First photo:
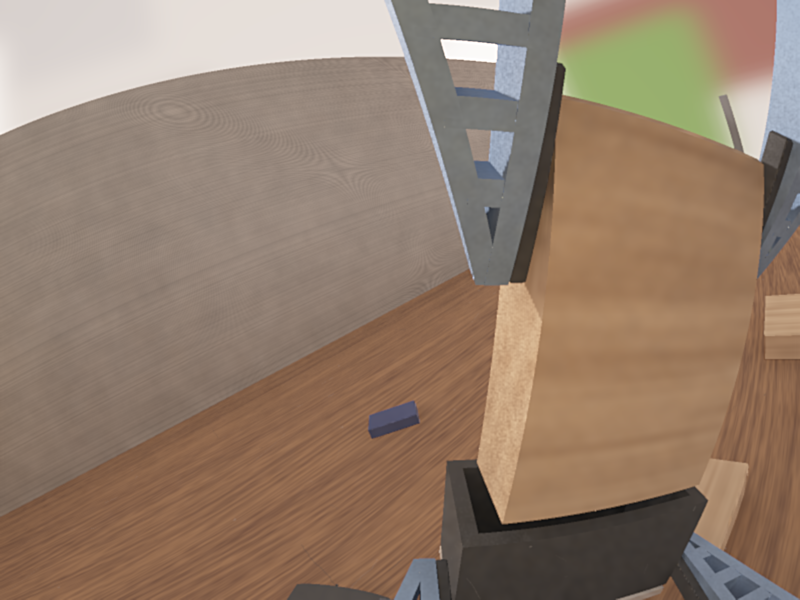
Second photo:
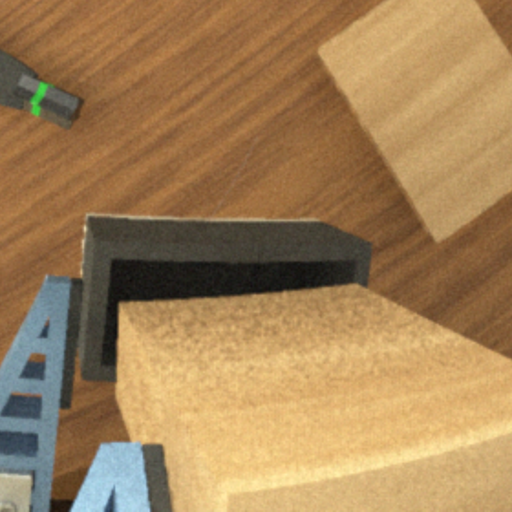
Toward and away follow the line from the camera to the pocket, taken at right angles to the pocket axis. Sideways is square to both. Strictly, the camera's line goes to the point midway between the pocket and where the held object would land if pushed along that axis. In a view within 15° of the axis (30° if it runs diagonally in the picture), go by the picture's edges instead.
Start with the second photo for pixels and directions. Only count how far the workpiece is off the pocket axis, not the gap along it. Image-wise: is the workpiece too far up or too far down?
Too far down

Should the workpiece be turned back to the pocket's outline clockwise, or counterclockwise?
clockwise

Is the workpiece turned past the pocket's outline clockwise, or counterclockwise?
counterclockwise

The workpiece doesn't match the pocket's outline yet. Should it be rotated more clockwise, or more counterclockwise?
It should be rotated more clockwise.

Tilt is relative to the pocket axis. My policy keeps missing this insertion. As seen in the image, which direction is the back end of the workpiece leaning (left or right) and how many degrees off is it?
Right, 3 degrees

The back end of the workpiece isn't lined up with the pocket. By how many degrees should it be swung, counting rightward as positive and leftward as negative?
-3°

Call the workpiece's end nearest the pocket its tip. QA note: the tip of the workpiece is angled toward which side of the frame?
Left
